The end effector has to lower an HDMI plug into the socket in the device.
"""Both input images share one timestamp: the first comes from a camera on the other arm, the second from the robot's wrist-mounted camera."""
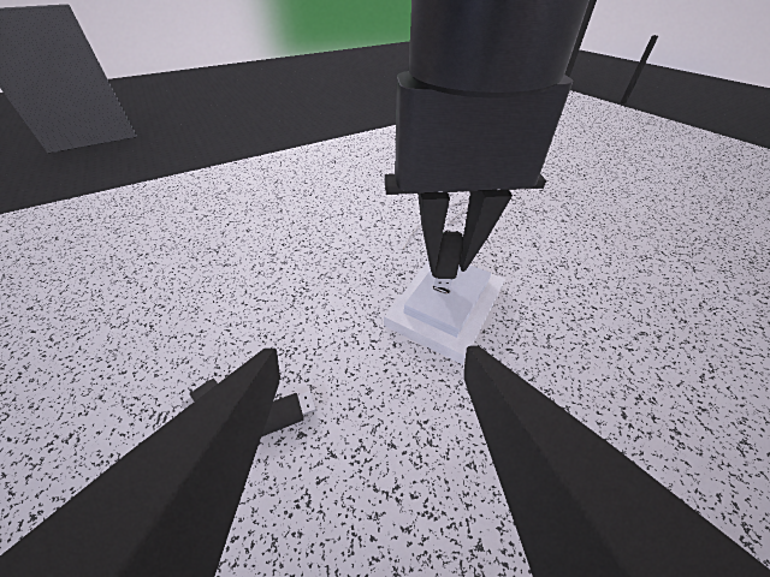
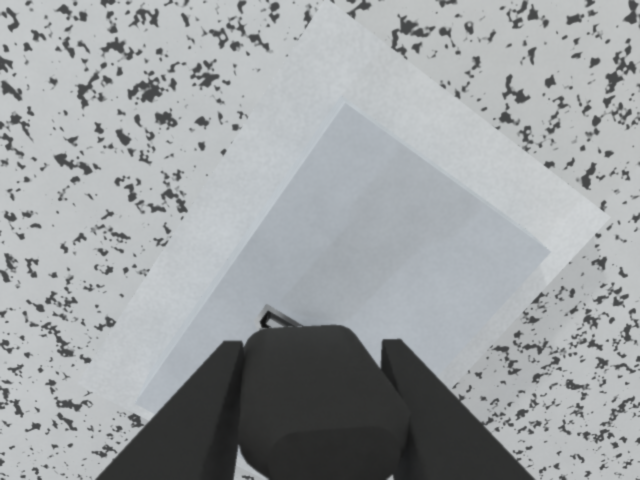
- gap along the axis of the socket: 2.3 mm
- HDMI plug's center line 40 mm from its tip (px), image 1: (451, 240)
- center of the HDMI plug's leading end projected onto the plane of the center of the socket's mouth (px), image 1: (441, 288)
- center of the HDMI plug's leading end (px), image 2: (297, 337)
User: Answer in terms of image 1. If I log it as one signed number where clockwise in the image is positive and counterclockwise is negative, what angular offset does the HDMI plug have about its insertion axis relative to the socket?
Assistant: -35.1°
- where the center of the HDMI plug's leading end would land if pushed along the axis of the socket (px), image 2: (297, 331)
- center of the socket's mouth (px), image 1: (440, 289)
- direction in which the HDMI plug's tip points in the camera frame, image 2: [-0.12, -0.09, 0.99]
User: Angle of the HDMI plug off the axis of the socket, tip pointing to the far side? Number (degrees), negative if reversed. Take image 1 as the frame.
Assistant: -17.0
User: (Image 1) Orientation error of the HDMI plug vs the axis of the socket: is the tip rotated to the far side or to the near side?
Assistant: near side
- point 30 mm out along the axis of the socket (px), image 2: (287, 452)
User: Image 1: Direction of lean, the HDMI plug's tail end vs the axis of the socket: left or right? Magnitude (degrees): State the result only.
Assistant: right, 0.6°
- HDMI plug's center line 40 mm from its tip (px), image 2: (327, 432)
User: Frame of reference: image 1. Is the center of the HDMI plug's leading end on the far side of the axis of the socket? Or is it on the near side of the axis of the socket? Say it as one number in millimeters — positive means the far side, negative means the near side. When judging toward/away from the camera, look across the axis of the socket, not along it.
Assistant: 1.6
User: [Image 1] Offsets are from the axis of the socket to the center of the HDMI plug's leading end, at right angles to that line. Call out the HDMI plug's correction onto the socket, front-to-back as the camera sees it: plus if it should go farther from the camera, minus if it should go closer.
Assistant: -1.6 mm
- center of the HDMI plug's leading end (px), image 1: (442, 286)
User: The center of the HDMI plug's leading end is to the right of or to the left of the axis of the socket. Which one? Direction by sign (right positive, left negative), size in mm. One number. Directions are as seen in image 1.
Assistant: 0.5
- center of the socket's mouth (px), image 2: (292, 337)
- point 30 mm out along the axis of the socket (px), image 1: (446, 261)
